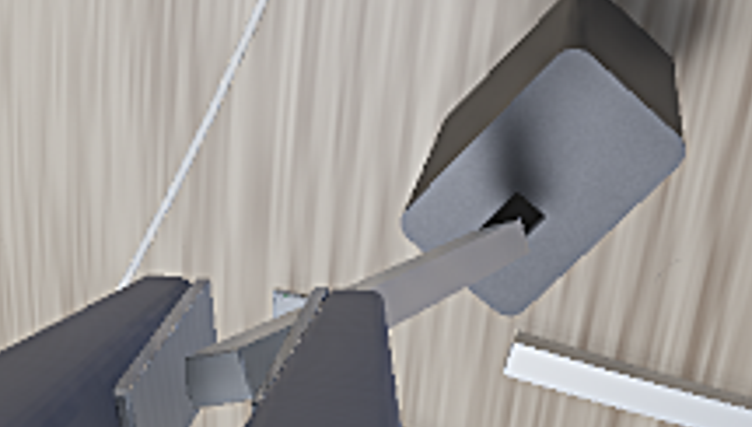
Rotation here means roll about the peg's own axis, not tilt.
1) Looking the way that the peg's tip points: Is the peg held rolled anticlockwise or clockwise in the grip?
Anticlockwise
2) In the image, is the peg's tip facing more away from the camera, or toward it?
Away
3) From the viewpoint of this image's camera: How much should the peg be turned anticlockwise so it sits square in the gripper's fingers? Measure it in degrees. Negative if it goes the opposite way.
-19
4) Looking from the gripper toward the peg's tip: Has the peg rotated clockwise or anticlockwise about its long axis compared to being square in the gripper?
Anticlockwise
